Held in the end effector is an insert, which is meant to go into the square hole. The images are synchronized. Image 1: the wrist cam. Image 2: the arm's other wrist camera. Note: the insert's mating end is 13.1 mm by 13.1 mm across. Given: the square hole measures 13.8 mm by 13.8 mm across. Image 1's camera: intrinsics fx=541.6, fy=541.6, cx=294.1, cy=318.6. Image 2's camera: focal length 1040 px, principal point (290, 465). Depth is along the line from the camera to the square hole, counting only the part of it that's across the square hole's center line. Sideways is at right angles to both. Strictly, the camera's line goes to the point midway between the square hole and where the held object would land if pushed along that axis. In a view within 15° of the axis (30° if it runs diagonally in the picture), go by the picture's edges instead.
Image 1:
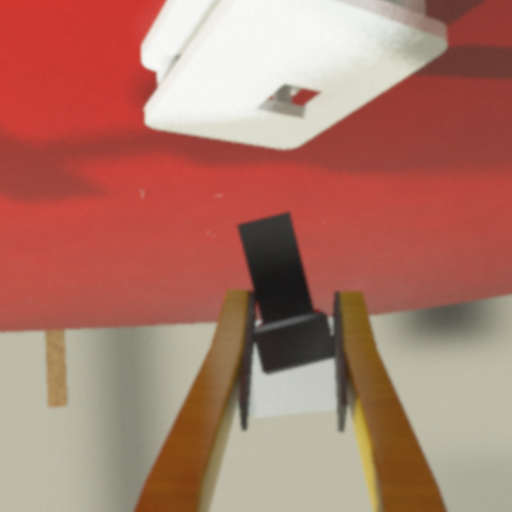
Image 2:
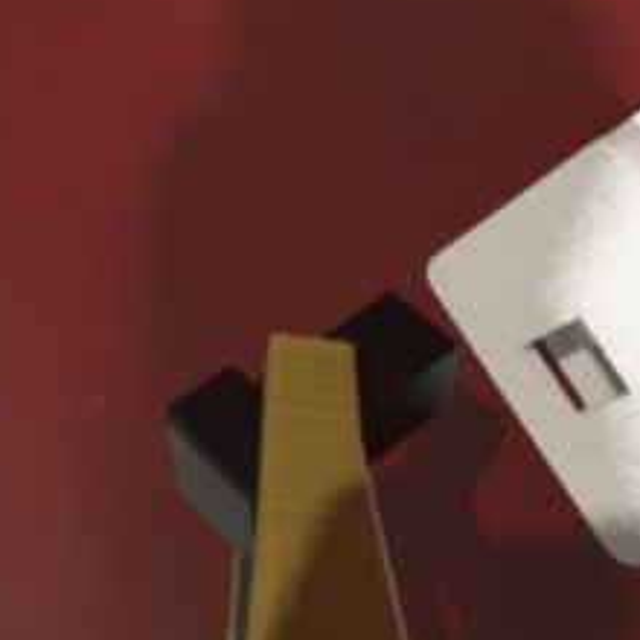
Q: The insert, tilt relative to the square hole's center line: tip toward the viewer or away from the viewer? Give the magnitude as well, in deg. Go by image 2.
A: Toward, 12.2°
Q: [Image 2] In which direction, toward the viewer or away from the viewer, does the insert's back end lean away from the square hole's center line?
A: Away
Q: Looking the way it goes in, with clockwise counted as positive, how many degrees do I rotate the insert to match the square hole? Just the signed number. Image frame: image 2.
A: +31.5
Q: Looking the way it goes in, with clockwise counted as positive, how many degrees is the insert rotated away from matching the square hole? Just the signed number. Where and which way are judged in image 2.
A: -31.5
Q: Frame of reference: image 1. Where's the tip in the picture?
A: (264, 221)
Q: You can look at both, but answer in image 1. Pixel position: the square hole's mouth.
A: (294, 102)
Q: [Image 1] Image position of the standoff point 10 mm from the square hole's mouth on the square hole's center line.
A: (297, 145)
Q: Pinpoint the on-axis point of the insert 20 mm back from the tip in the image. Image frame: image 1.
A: (283, 298)
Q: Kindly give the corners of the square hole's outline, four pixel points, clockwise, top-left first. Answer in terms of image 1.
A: (253, 109), (284, 82), (337, 95), (304, 119)
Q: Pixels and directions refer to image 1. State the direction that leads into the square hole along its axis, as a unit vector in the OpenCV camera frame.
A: [-0.06, -1.00, 0.05]
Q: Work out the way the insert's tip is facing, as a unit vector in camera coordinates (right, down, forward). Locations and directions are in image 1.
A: [-0.24, -0.97, -0.06]
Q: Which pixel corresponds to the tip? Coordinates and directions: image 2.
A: (420, 348)
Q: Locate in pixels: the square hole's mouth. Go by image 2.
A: (573, 370)
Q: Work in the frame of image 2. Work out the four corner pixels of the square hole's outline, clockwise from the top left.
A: (518, 348), (580, 315), (632, 393), (566, 421)
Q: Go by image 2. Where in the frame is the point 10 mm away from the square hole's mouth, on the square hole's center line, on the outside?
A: (537, 401)
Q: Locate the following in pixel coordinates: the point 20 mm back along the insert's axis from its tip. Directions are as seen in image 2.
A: (311, 427)
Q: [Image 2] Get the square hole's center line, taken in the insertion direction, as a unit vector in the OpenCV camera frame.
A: [0.67, -0.51, 0.54]
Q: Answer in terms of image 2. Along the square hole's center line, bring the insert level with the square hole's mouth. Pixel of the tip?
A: (515, 278)
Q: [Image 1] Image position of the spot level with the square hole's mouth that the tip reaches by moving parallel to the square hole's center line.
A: (258, 128)
